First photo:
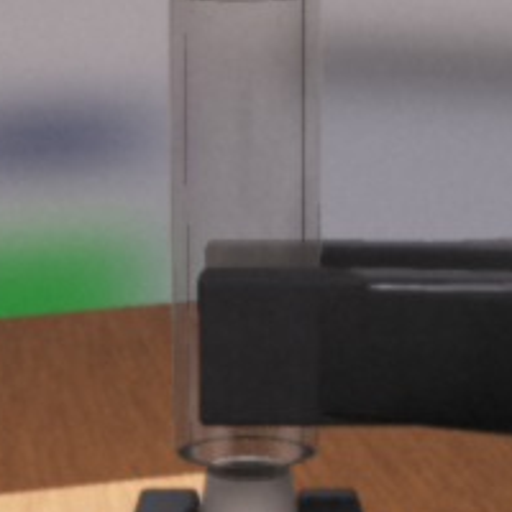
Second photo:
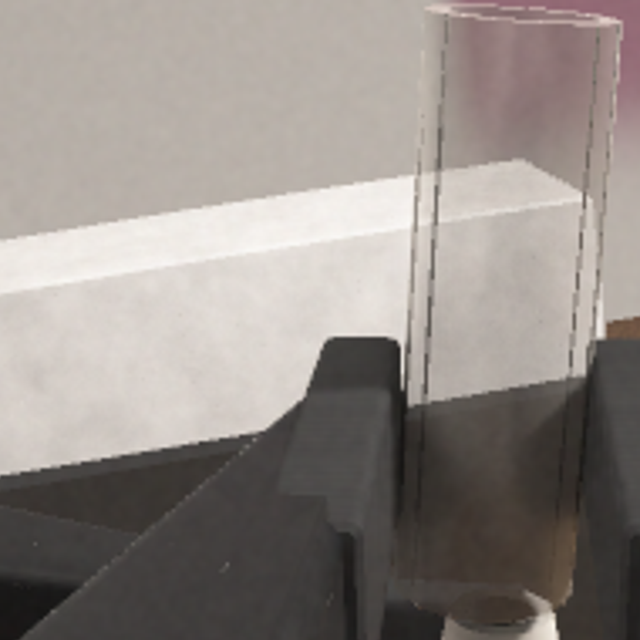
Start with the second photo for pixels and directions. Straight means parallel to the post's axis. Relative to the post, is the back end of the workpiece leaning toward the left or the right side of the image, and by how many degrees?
Toward the right side, 3 degrees
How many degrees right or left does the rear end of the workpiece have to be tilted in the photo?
3° left.
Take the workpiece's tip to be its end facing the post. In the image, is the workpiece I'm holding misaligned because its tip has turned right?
No
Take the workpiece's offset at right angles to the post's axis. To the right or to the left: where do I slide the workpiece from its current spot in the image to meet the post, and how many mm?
To the right, 1.7 mm
